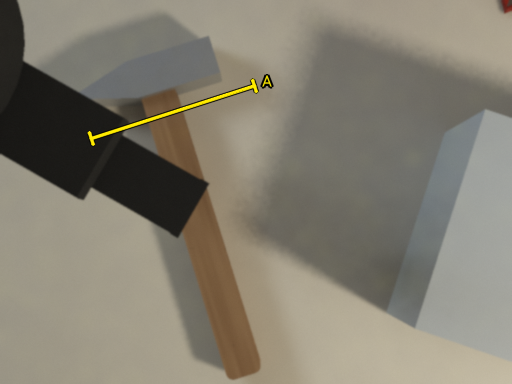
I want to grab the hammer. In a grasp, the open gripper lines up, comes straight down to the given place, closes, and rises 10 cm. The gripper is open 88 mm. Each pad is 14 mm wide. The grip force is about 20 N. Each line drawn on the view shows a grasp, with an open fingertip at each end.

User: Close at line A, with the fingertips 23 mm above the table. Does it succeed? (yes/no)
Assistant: no
